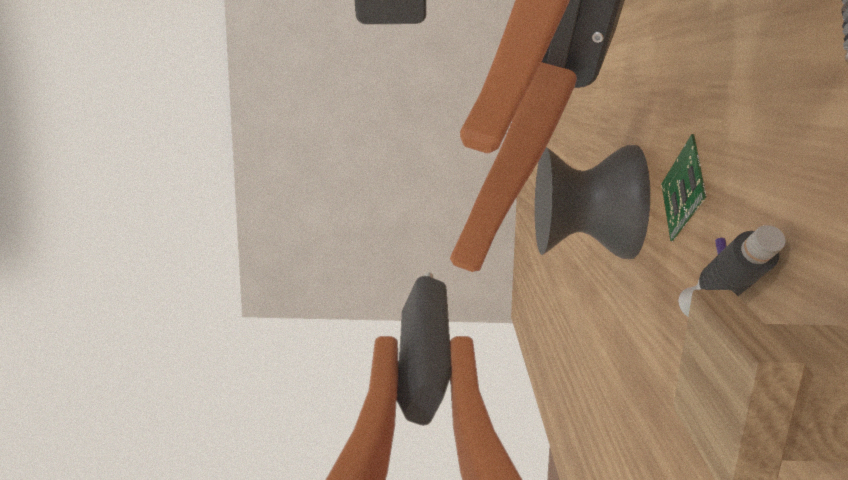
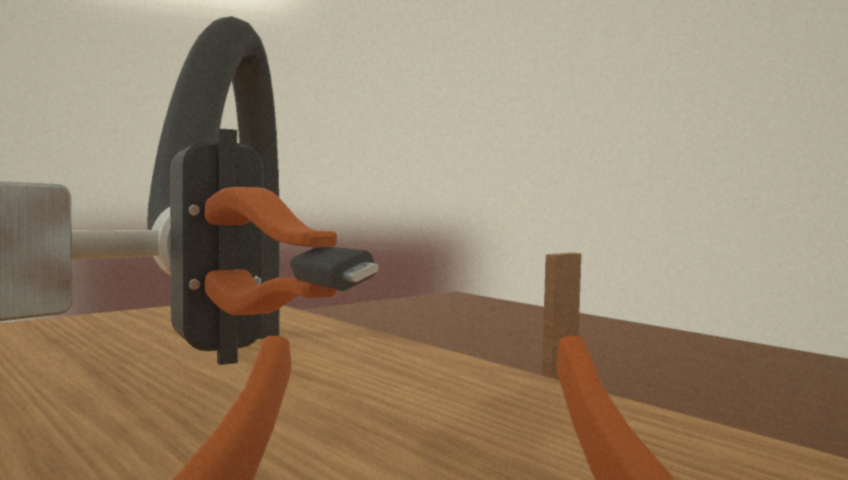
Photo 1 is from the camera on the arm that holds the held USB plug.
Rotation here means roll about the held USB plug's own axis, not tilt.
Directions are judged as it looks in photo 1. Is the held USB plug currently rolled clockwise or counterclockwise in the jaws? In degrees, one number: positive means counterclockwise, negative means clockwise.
-23
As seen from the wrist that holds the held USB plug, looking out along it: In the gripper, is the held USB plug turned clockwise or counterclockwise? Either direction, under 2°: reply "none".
clockwise
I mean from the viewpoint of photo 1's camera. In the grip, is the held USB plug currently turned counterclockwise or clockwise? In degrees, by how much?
clockwise, 23°
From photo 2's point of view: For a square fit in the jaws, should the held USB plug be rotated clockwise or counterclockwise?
clockwise
